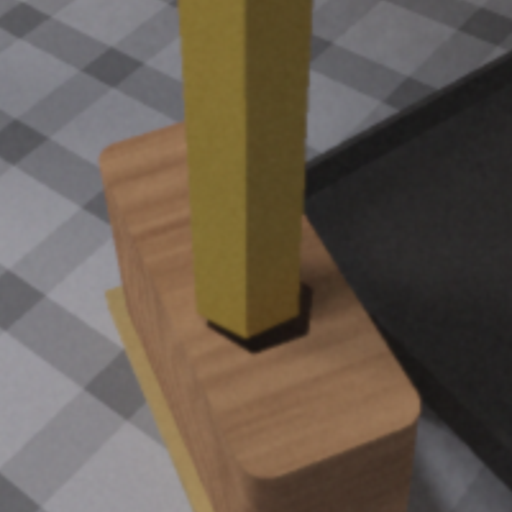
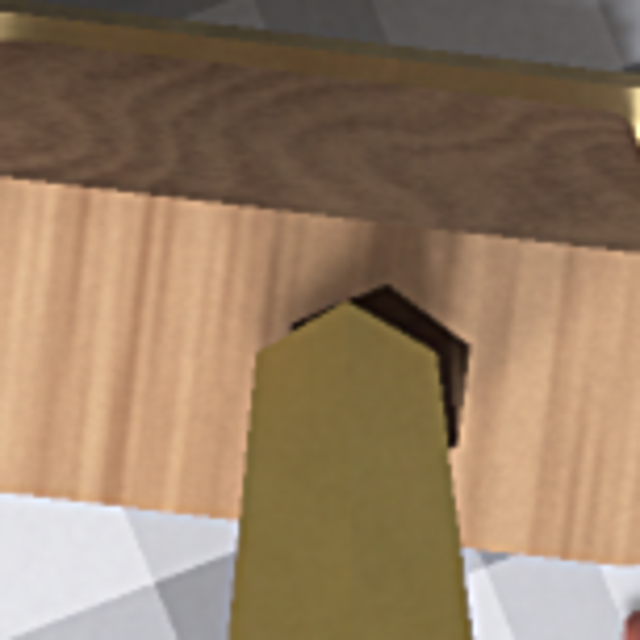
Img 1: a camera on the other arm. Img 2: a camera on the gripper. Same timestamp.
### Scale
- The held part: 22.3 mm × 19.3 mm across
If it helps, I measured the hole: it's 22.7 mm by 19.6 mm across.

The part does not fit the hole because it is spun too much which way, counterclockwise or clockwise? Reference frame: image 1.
counterclockwise
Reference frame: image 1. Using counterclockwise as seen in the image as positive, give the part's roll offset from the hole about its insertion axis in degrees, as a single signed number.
6
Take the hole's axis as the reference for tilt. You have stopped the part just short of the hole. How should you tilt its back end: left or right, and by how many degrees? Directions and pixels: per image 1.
Left, 2°
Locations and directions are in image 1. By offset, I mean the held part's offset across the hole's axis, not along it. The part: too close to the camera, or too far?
Too far
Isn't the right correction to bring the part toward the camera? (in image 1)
Yes
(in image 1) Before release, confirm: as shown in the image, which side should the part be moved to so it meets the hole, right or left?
Right
